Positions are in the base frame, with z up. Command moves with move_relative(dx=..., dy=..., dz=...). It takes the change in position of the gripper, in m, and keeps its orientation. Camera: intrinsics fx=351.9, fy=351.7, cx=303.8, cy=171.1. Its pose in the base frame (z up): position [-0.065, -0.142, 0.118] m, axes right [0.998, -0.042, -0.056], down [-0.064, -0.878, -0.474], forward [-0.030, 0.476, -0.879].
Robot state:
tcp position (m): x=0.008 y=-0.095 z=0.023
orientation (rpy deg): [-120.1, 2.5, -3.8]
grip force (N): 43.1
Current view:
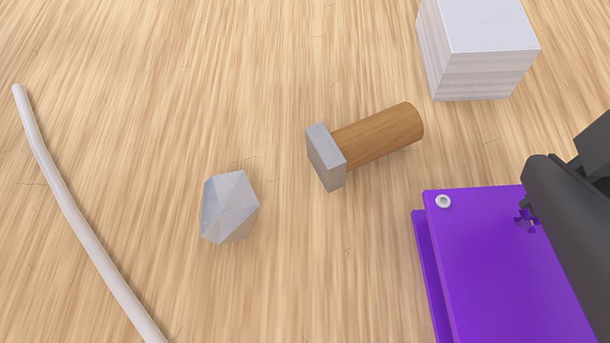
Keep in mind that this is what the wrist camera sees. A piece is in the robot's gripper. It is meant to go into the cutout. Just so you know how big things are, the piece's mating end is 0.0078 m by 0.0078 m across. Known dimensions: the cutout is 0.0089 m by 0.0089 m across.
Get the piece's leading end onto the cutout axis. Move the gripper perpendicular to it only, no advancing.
move_relative(dx=0.002, dy=-0.003, dz=0.000)
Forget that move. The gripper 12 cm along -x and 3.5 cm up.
move_relative(dx=-0.120, dy=0.000, dz=0.035)
